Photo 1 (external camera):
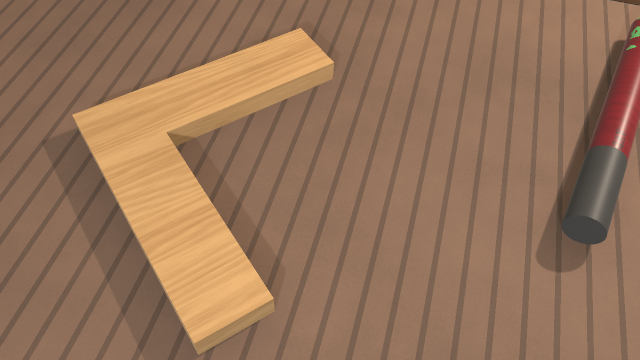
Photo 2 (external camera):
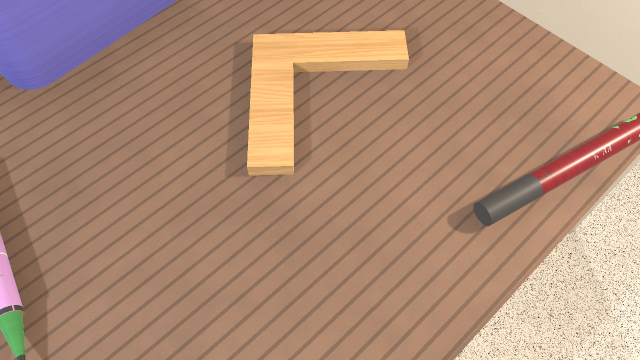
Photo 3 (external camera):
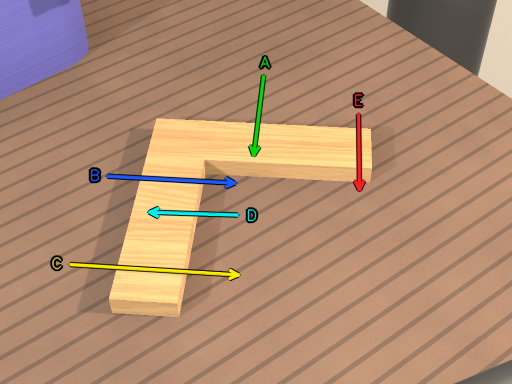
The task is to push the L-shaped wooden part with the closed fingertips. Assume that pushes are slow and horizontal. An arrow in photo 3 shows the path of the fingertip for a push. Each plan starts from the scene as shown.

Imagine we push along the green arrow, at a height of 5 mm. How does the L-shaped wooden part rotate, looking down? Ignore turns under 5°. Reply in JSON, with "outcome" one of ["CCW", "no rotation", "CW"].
{"outcome": "CW"}

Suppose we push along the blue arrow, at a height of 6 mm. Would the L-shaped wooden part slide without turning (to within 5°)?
Yes

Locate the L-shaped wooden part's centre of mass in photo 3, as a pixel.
[219, 183]
